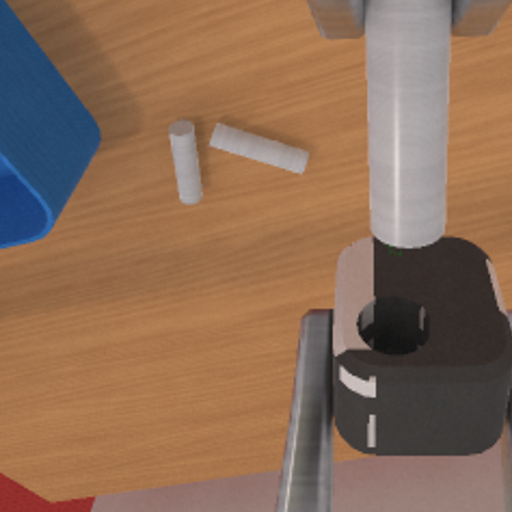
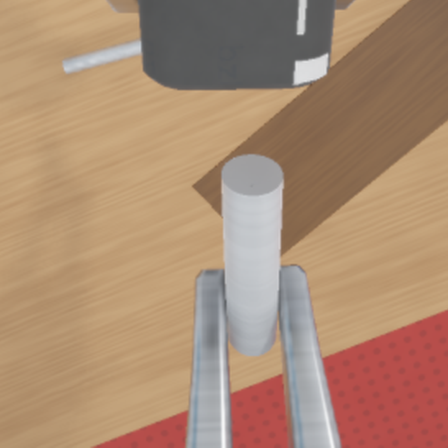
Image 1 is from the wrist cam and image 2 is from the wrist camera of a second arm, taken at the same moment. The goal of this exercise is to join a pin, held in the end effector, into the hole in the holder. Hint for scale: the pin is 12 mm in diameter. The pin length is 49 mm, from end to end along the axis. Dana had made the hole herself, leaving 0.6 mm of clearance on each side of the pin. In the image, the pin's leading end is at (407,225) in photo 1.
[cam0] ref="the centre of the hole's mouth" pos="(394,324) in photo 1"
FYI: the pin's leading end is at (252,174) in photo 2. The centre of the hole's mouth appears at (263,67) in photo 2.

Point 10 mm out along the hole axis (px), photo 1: (395,280)
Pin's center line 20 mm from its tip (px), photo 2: (251,246)
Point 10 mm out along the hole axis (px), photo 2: (261,117)
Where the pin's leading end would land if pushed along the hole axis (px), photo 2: (255,69)
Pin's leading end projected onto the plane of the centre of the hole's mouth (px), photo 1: (403,326)
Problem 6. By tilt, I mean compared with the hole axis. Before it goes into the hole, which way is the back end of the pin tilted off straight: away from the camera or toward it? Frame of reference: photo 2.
The back end is tilted 5° away from the camera.
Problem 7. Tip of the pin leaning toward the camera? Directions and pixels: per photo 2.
Yes
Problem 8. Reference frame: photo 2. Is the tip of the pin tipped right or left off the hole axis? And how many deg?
1° left
